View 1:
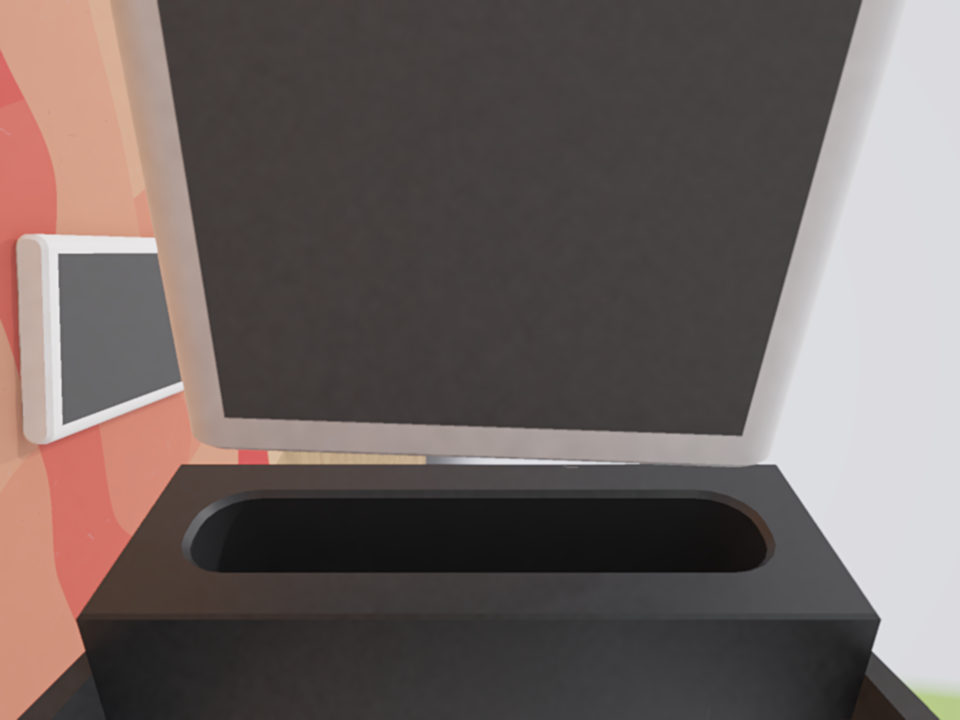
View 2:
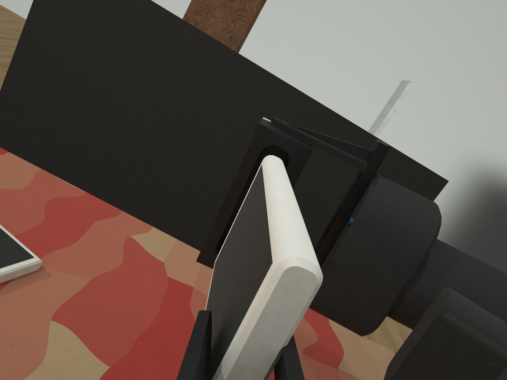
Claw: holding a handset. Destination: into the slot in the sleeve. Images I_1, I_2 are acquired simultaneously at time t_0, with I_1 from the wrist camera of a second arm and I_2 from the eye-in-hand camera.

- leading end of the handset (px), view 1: [482, 437]
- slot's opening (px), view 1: [478, 527]
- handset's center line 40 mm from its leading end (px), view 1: [504, 46]
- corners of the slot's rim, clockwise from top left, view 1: [215, 493], [741, 493], [783, 568], [173, 568]
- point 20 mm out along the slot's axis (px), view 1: [478, 373]
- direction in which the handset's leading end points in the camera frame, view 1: [-0.04, 0.86, 0.50]
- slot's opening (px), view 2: [250, 208]
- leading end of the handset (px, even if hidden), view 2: [247, 215]
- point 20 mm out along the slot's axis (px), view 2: [246, 223]
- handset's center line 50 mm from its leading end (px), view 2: [246, 267]
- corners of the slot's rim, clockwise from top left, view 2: [266, 143], [292, 155], [237, 267], [213, 256]
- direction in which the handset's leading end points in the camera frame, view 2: [0.00, -0.29, 0.96]
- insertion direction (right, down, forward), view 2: [0.10, -0.28, 0.95]
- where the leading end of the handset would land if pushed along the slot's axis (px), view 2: [250, 207]
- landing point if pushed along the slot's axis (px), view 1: [482, 525]
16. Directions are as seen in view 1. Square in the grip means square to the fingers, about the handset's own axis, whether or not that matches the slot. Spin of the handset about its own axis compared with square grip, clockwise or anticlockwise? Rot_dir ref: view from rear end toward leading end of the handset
clockwise
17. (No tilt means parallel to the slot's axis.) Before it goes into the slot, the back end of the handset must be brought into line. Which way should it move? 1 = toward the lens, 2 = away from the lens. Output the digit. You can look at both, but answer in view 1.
2
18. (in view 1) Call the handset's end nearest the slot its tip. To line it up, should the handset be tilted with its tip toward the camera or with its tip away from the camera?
Tilt it 5° with its tip toward the camera.
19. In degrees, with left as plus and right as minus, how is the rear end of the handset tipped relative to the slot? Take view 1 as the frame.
-2°
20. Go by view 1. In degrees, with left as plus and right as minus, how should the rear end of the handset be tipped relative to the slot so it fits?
+2°
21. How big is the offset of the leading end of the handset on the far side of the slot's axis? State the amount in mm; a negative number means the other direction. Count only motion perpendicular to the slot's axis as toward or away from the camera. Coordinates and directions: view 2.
-1
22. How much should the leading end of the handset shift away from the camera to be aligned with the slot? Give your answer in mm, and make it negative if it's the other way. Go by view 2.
+1
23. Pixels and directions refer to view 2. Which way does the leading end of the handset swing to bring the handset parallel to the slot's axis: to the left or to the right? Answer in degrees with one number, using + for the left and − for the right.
-6
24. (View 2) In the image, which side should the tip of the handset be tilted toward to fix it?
Right
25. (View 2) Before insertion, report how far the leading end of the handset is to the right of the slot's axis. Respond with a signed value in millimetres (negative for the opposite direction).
0
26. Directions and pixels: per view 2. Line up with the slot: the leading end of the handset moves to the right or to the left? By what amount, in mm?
0 mm
